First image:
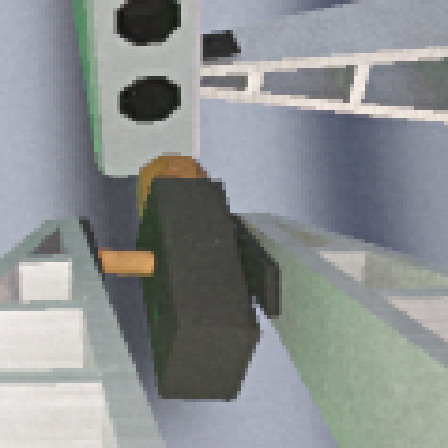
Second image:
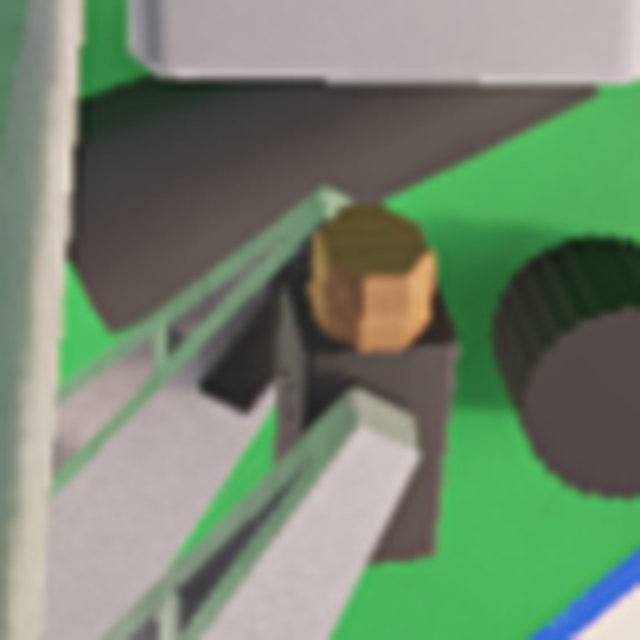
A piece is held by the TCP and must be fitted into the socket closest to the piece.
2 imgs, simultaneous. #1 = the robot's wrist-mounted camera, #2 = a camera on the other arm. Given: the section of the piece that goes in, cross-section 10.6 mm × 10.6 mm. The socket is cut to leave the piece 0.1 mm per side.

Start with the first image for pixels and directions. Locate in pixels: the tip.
(170, 178)

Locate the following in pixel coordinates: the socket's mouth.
(150, 100)

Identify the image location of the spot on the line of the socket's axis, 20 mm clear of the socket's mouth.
(168, 183)

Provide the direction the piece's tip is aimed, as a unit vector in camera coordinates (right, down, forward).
[0.00, -0.64, 0.77]

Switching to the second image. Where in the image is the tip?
(374, 240)

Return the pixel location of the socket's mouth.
(428, 30)

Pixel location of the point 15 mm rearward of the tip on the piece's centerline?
(364, 364)

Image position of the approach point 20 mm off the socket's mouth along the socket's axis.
(423, 212)

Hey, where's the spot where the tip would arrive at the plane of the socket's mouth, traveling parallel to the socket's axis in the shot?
(378, 28)

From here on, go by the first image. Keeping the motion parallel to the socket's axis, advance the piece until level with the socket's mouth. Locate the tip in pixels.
(148, 80)

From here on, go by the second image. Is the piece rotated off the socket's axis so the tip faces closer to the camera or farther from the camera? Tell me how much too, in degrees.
closer, 1°

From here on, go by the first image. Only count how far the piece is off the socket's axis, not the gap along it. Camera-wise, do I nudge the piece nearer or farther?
farther

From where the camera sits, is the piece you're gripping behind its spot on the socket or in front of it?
In front
